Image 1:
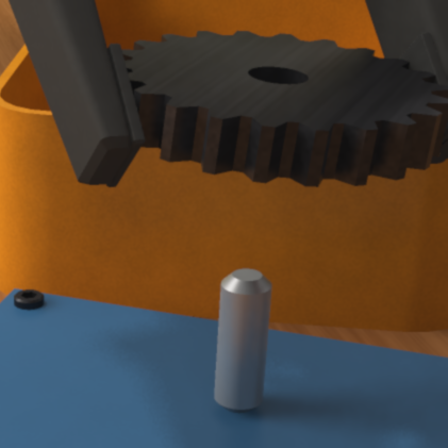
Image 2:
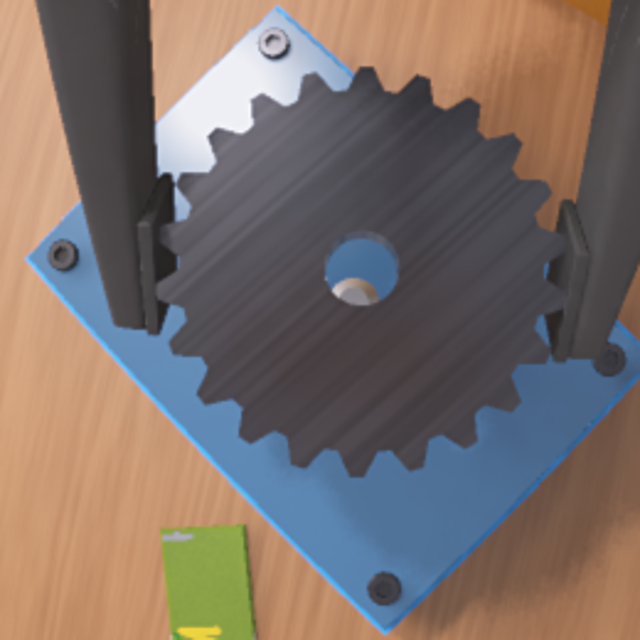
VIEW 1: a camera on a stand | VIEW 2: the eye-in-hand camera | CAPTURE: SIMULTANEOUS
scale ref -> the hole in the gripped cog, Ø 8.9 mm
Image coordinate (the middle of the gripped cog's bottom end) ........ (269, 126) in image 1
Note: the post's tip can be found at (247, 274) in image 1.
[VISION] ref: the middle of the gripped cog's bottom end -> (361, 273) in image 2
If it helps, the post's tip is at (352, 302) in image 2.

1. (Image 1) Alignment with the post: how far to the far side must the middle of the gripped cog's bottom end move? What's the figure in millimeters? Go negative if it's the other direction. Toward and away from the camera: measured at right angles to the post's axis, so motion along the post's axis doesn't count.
-2.7
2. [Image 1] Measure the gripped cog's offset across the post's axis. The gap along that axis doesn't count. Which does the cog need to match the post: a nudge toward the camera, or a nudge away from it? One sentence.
It needs a nudge toward the camera.
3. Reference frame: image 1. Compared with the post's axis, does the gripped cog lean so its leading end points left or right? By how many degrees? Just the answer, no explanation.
5° left
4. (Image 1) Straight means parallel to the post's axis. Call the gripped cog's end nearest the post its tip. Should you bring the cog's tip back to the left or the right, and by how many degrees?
The right, 5°
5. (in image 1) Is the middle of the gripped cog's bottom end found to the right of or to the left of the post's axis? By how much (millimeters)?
1.8 mm right
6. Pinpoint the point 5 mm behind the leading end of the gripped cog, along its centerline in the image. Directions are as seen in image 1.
(275, 94)
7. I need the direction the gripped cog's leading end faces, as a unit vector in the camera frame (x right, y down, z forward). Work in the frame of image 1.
[-0.04, 0.87, 0.49]
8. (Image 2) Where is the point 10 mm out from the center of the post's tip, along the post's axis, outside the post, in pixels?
(347, 295)
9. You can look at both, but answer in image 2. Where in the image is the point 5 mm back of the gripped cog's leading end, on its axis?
(361, 270)
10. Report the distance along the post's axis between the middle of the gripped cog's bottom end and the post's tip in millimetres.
23.4 mm
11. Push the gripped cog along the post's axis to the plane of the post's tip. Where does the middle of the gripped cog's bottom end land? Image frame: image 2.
(372, 293)
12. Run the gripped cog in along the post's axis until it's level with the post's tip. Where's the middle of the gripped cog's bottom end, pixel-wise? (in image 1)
(259, 268)
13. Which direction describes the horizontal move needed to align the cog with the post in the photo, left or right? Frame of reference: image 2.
Left
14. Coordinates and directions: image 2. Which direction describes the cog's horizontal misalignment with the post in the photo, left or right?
Right
